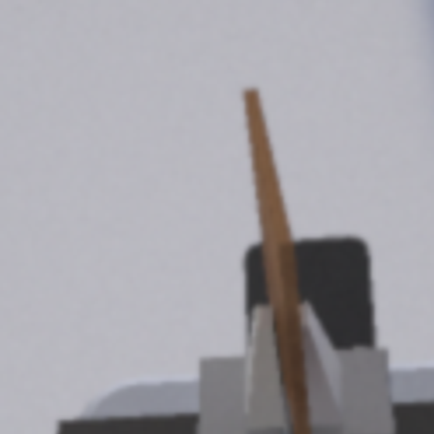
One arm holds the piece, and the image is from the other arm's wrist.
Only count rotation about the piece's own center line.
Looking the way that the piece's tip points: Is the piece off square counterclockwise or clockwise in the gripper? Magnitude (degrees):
clockwise, 9.1 deg
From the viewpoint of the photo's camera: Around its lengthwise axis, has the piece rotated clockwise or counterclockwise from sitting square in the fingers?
counterclockwise
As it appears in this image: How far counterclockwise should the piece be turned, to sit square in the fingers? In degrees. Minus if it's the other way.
-9.1
